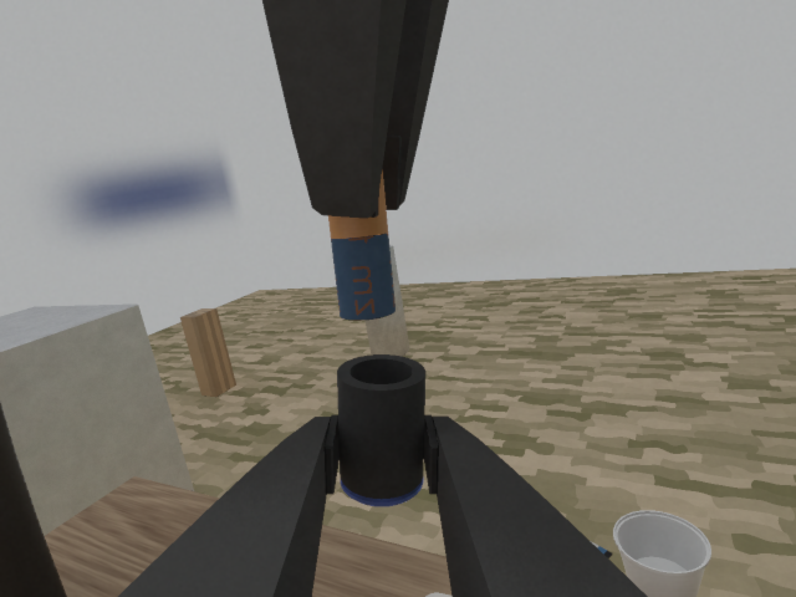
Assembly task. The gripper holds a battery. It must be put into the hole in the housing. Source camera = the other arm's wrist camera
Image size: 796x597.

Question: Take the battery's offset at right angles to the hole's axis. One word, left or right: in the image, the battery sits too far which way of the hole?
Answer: left
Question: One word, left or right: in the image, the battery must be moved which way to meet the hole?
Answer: right
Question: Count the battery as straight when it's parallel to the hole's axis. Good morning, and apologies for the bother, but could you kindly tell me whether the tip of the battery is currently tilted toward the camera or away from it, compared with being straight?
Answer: Toward
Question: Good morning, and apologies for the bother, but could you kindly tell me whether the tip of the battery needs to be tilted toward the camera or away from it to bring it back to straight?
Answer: Away
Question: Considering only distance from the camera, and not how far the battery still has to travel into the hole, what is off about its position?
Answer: It is too close to the camera
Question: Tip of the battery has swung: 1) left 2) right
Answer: 2
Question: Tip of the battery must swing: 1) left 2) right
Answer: 1
